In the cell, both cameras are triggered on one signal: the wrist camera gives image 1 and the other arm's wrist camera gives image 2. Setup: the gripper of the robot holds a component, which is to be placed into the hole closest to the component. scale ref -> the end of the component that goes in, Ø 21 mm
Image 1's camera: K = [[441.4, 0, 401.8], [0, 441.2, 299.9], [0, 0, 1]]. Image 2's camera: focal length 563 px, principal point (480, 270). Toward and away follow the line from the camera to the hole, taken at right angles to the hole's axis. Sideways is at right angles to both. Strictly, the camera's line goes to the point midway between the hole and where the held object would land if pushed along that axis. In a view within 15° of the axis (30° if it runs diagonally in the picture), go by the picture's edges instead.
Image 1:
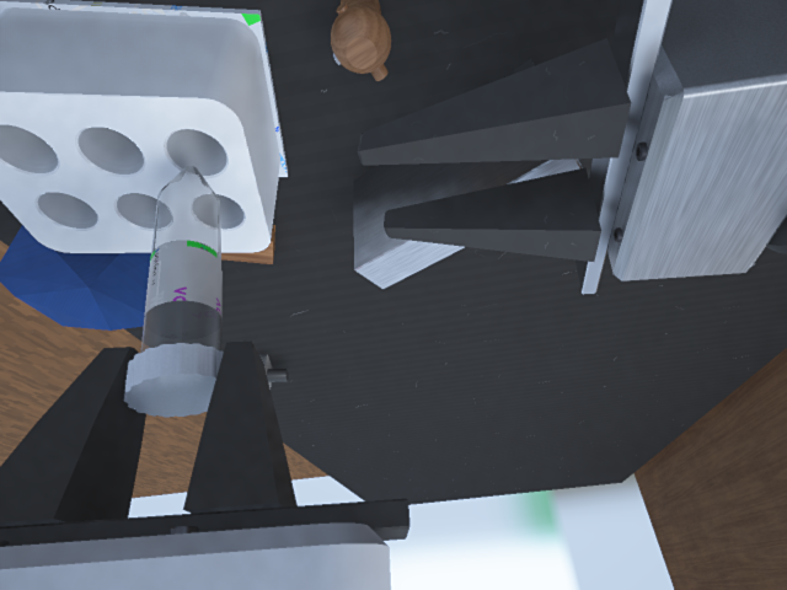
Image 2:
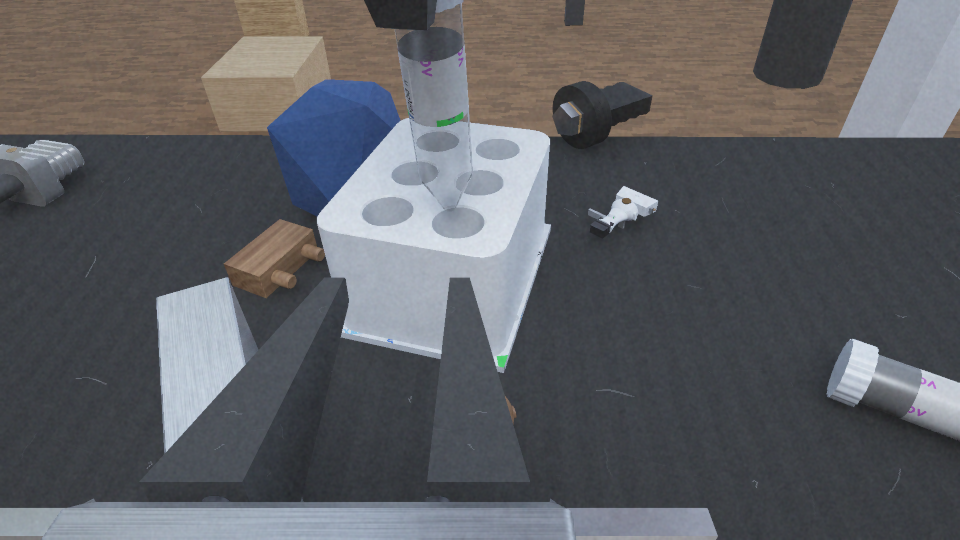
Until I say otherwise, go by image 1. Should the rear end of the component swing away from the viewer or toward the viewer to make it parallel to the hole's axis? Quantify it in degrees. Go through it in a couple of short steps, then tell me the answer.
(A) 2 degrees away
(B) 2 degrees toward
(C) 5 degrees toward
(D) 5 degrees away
If it were straight, the component would be seen about 43° from end-on
It's seen about 38° from end-on
Its rear end leans 43 - 38 = 5° toward the viewer, so its tip points away from the viewer
Answer: D
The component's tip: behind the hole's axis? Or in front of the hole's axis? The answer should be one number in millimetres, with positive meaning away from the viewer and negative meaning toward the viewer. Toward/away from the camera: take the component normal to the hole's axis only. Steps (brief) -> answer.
Image 1: tip at (191, 171), hole at (196, 155)
Image 2: tip at (449, 207), hole at (458, 221)
Let g be the gap along the axis, d the offset away from image 1's camera, and s the offset to the right in image 1
s ≈ -0.3 mm
In image 1 it looks 6.6 mm out along the axis: 0.66 g + 0.75 d = 6.6
In image 2 it looks -3.1 mm across the axis (right is positive): -0.67 d - 0.74 s = -3.1
Solving: g = 4.4 mm, d = 5.0 mm
Answer: +5.0
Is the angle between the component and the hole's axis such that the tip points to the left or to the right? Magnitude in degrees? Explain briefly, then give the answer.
Tip at (191, 171)
50 mm back along its center line: (186, 268)
If it were straight, that would be at (161, 273)
The difference has a component of 23.3 px to the right
At about 3.45 px/mm, that's 23.3 / 3.45 = 6.8 mm
Its rear end leans asin(6.8 / 50) = 8° that way, so its tip points to the left
Answer: Left, 8 degrees
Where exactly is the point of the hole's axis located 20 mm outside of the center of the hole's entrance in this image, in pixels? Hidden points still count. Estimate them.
(186, 190)
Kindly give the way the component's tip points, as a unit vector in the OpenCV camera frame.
[-0.23, -0.80, 0.55]
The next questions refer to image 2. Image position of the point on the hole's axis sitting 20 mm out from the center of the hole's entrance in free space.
(455, 179)
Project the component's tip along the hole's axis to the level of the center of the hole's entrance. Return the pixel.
(450, 216)
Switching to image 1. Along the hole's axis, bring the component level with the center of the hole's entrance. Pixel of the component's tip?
(193, 163)
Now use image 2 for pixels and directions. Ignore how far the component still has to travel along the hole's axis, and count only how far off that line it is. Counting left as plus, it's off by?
3.0 mm
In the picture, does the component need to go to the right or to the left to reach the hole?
It needs to go to the right.
